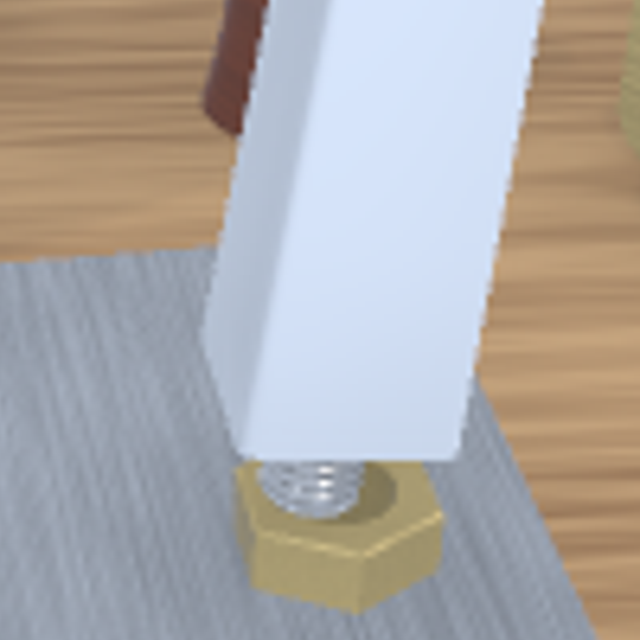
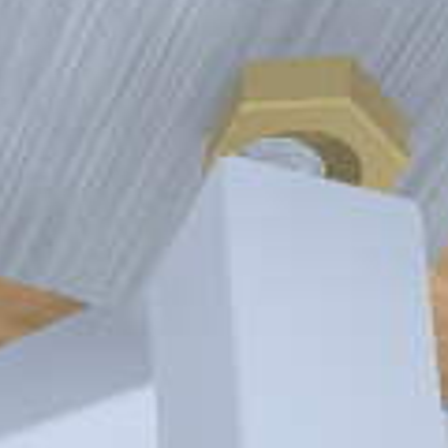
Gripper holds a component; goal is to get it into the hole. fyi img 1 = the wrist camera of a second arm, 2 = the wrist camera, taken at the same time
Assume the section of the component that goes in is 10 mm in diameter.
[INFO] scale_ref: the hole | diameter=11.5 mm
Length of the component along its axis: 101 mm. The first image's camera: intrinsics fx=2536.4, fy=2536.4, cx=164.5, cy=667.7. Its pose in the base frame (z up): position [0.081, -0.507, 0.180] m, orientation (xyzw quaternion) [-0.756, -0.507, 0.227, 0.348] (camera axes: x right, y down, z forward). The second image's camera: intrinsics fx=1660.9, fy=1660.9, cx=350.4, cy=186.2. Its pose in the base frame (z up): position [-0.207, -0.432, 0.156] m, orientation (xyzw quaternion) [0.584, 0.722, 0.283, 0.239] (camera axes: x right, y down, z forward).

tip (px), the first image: (308, 488)
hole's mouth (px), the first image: (338, 488)
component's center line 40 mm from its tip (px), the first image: (381, 111)
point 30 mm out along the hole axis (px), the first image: (356, 216)
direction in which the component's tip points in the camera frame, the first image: [-0.12, 0.76, 0.63]
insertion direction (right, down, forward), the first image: [-0.01, 0.76, 0.66]
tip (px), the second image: (275, 169)
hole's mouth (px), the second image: (305, 171)
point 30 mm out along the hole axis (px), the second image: (293, 402)
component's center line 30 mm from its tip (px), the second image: (295, 410)
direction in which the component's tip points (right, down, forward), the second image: [-0.09, -0.72, 0.69]
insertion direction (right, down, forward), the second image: [0.02, -0.69, 0.73]
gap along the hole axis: 1 mm
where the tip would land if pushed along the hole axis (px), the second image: (275, 165)
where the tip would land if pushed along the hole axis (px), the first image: (308, 494)
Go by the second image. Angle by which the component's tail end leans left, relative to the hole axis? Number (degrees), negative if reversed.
-6
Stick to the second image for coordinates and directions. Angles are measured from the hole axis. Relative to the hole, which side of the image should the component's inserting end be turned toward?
Right
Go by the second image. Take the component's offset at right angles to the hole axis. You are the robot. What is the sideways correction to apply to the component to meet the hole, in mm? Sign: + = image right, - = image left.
+3 mm
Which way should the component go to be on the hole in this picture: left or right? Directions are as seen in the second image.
right
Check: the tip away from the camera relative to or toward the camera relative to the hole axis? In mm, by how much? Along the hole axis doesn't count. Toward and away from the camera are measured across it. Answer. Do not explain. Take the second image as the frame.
toward, 1 mm
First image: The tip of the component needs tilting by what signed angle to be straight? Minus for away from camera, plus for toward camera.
-2°
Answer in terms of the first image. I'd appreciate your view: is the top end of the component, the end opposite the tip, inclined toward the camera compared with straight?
No
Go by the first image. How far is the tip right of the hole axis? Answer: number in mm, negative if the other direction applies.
-3
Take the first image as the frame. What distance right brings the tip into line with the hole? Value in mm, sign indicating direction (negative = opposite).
3
